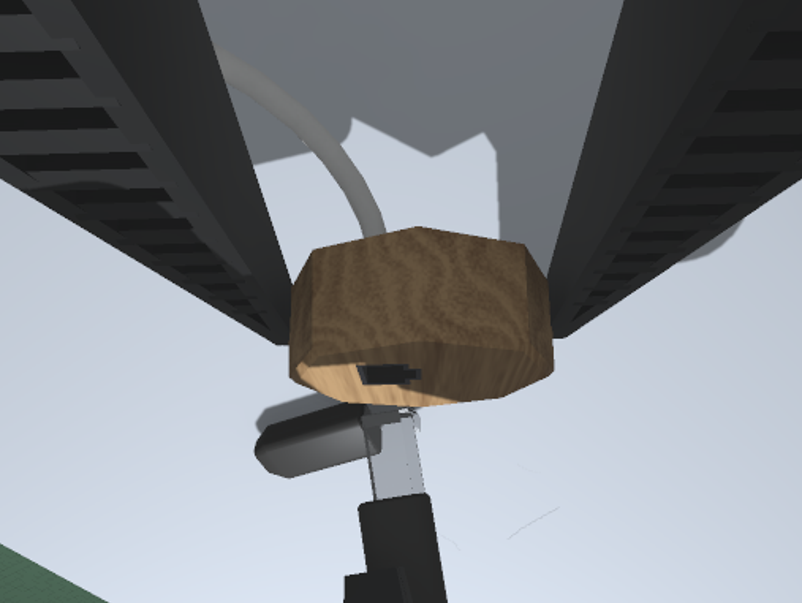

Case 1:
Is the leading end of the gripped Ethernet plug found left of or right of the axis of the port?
Left
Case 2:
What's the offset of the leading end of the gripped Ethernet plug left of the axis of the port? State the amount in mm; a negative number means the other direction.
1
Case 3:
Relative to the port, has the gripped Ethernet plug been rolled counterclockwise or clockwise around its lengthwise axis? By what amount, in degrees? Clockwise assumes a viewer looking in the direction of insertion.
0°
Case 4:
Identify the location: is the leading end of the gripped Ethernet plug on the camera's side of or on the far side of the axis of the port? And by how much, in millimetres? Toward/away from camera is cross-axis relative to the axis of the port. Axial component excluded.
Camera's side, 3 mm
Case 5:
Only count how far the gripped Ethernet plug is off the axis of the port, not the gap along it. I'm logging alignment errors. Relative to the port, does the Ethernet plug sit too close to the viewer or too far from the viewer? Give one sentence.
It sits too close to the viewer.
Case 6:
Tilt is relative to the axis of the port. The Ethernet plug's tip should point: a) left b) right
b
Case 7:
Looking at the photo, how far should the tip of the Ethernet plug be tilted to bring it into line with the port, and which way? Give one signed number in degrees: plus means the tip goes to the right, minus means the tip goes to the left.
8°
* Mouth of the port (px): [384, 375]
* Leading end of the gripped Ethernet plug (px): [381, 419]
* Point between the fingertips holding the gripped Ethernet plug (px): [392, 569]
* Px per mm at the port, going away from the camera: 1.4
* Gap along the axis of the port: 9 mm
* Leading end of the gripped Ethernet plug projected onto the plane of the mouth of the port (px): [381, 370]
